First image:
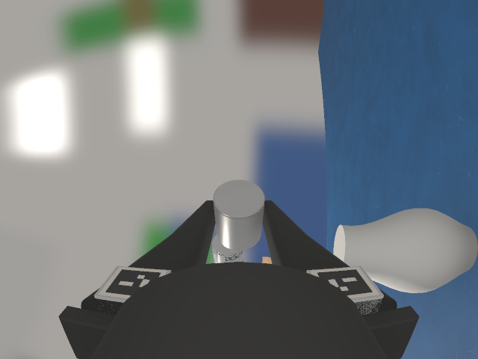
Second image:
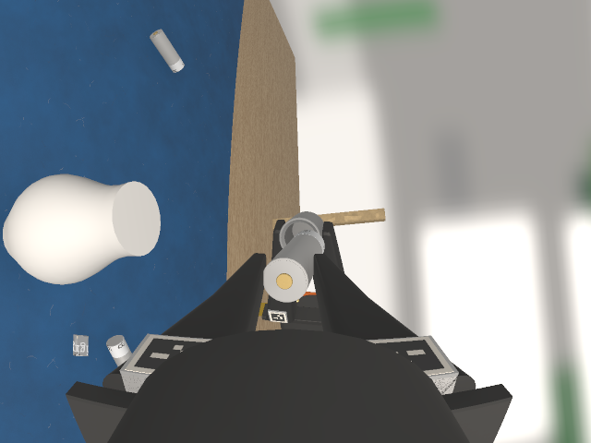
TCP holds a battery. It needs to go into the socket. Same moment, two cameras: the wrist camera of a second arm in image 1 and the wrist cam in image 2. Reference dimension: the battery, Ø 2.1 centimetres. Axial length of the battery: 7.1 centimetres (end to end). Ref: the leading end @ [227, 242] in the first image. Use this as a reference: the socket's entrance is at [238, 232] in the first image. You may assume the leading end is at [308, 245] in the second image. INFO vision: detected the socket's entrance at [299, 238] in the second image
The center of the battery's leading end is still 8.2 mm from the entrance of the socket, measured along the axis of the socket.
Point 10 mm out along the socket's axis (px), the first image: [238, 240]
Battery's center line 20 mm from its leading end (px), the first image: [228, 258]
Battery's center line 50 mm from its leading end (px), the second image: [293, 268]
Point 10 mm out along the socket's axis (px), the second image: [296, 241]
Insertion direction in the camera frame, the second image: [0.18, -0.16, 0.97]
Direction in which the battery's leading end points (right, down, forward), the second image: [0.19, -0.15, 0.97]
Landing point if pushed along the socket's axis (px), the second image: [310, 243]
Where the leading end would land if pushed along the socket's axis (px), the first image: [227, 235]

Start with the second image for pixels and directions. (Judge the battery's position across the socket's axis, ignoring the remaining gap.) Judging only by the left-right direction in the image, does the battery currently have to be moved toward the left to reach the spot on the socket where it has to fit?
Yes

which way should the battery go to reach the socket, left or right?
left

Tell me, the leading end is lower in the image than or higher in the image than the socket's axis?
Lower

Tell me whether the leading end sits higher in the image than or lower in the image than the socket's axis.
Lower
